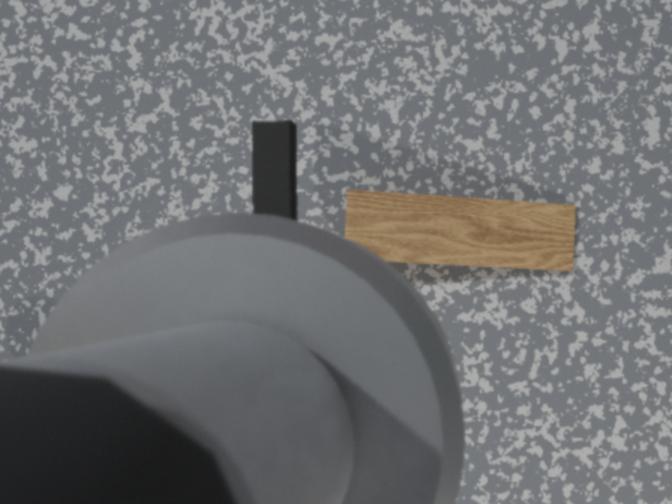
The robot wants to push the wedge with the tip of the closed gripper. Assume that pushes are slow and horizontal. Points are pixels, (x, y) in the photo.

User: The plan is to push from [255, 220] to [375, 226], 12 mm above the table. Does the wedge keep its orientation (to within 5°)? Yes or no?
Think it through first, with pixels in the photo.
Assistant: In the photo, it goes mostly right.
The center of mass is at [433, 230].
The push's line passes through the center of mass.
Pushing right, through the center of mass, slides it with almost no turn.
Answer: Yes
